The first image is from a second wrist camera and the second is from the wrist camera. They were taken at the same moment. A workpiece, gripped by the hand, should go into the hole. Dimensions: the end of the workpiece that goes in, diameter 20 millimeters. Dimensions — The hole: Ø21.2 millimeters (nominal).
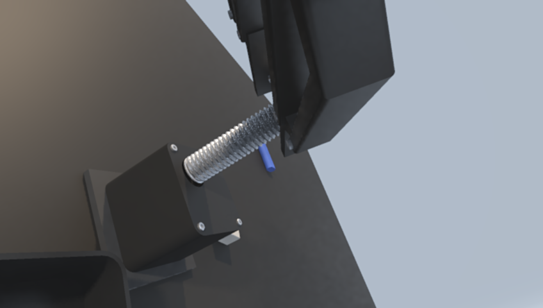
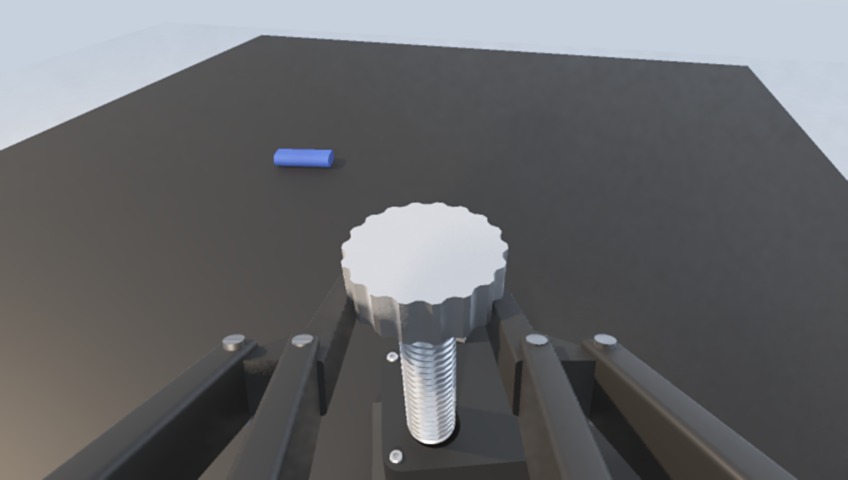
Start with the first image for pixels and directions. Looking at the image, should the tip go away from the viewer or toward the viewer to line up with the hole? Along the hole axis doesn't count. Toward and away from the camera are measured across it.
Toward

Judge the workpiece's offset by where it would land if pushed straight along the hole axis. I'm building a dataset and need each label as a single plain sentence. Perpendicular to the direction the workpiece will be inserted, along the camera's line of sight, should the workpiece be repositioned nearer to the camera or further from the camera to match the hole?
It should be repositioned nearer to the camera.

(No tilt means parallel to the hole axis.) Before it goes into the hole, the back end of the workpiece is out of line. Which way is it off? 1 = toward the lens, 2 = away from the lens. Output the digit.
2

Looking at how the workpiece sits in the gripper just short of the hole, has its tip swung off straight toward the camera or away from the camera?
Its tip has swung 2° toward the camera.
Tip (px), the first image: (193, 170)
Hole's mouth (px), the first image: (193, 172)
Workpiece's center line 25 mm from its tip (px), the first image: (223, 152)
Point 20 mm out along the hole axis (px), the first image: (216, 158)
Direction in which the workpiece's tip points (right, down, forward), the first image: [-0.83, 0.50, 0.24]
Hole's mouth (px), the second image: (434, 423)
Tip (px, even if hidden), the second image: (431, 422)
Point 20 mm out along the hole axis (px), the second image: (434, 395)
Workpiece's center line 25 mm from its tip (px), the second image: (429, 385)
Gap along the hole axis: 0.4 mm
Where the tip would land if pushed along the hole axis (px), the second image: (431, 422)
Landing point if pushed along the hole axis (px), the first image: (193, 171)

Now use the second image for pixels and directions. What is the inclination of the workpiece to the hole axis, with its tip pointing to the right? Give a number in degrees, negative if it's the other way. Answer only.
1
